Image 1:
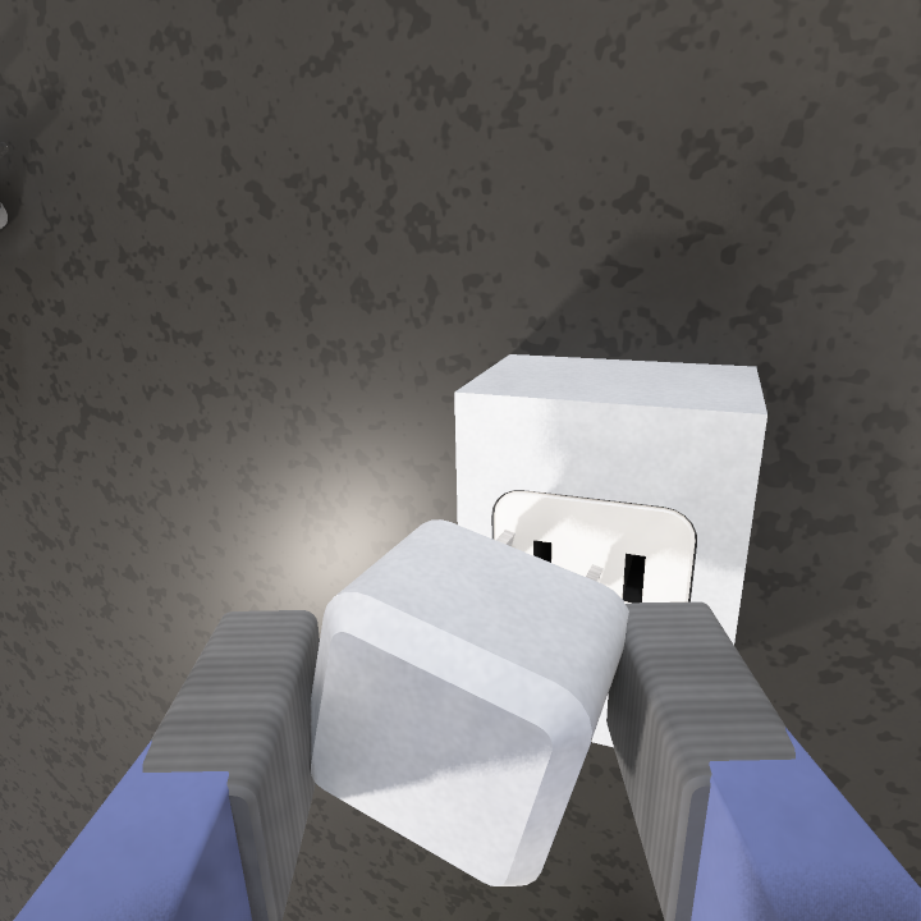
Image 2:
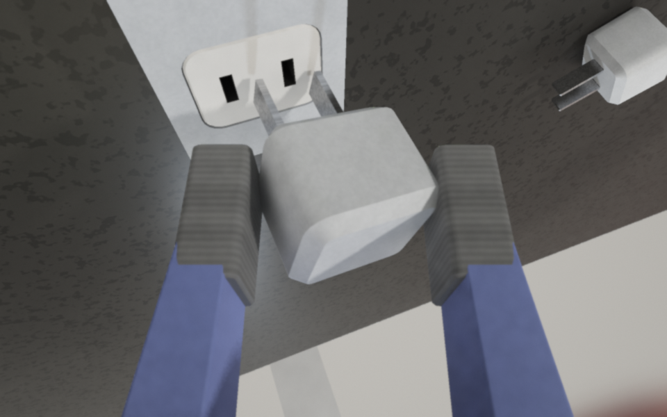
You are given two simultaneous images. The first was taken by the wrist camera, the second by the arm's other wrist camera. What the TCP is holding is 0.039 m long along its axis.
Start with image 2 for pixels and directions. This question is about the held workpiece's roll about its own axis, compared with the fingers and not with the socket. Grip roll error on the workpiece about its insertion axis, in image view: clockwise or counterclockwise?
clockwise

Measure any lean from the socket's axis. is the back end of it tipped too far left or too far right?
right

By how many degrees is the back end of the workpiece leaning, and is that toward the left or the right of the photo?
3°, toward the right.

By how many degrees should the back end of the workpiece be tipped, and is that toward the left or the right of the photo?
3°, toward the left.

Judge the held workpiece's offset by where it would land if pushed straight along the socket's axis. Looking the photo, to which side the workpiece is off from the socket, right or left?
Right

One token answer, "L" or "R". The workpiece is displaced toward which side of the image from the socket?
R

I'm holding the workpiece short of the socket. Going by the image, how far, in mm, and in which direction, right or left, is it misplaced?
4.9 mm, right

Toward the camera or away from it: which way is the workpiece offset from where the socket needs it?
Away

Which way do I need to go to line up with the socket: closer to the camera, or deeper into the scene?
Closer to the camera.

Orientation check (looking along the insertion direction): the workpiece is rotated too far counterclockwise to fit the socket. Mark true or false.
False

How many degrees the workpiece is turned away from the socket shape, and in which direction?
13° clockwise

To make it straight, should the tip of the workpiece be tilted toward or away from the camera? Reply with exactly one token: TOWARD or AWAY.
AWAY
